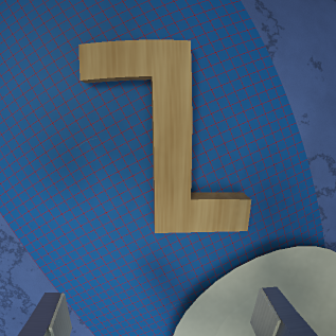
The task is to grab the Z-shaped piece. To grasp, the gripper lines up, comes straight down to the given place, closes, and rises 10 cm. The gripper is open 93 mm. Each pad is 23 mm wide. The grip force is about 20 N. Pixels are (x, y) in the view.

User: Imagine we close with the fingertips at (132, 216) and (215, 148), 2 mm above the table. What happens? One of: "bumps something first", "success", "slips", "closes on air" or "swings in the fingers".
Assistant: success
